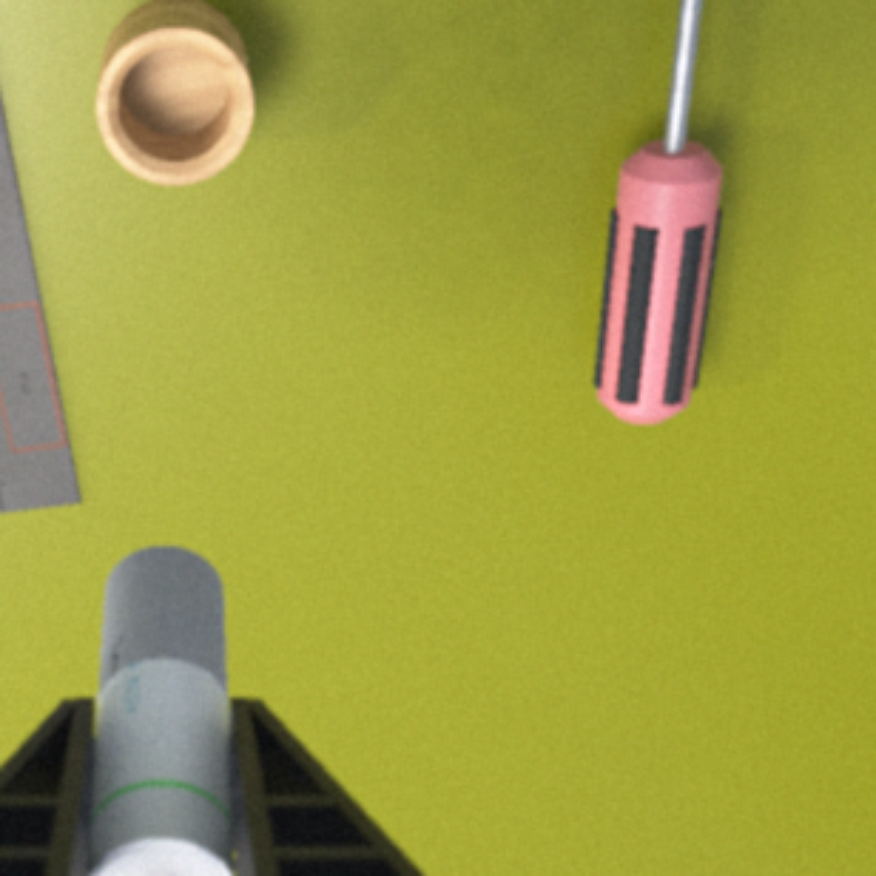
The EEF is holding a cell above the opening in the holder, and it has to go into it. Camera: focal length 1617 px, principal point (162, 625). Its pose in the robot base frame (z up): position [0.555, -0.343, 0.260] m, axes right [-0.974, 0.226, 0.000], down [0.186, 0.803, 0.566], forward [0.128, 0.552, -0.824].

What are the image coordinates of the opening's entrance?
(175, 108)
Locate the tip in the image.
(164, 592)
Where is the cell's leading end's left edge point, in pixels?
(105, 593)
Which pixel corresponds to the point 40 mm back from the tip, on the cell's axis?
(161, 823)
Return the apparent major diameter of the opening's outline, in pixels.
116 px
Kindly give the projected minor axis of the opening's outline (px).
115 px
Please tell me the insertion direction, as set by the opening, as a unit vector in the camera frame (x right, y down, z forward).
[0.00, -0.57, 0.82]
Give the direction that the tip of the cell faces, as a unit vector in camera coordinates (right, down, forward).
[0.01, -0.60, 0.80]
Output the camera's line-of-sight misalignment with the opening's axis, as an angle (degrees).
17 deg
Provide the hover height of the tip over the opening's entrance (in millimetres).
78.4 mm
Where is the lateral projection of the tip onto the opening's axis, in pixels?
(179, 327)
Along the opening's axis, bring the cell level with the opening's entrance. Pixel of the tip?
(163, 324)
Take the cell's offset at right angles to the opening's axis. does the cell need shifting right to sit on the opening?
yes
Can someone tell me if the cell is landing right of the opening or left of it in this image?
It's landing left of it.
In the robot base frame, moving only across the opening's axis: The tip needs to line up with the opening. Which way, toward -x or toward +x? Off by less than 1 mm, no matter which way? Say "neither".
-x
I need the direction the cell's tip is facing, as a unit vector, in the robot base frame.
[-0.02, -0.03, -1.00]
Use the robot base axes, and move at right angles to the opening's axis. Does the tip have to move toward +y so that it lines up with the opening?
No
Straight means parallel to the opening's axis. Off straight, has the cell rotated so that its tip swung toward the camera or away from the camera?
Toward the camera
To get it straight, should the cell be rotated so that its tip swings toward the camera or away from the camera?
Away from the camera
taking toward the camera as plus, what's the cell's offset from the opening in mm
-34.5 mm
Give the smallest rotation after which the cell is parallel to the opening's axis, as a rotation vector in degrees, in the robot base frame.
[2, -1, 0]
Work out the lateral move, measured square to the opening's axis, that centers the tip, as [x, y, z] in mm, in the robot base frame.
[-9.4, -33.3, 0.0]
